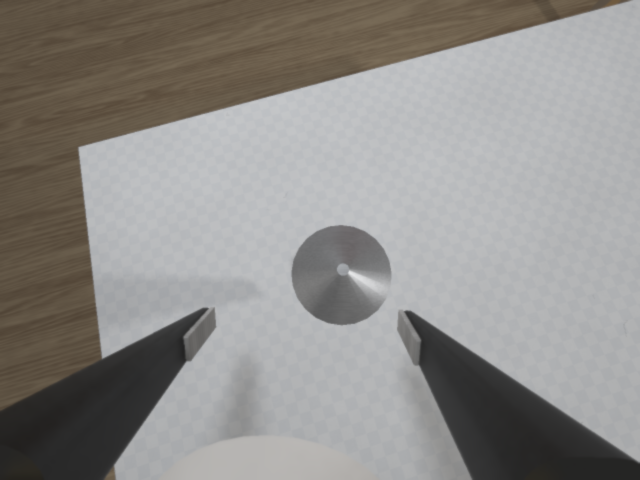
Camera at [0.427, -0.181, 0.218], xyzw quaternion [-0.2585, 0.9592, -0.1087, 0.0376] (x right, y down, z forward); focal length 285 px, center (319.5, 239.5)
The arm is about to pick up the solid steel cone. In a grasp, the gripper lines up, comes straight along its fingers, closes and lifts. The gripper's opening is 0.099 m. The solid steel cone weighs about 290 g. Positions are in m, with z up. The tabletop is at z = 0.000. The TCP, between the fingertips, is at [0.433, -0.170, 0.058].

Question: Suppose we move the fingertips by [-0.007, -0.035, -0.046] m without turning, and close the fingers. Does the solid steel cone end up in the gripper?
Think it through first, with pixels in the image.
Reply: Open fingertips: [274, 276] and [411, 278]
Their height above the table: 0.012 m
Way in: clear.
The fingers overlap it by 0.009 m from their tips.
They meet a corner or a slope.
That's too steep for friction to hold.
Answer: No.
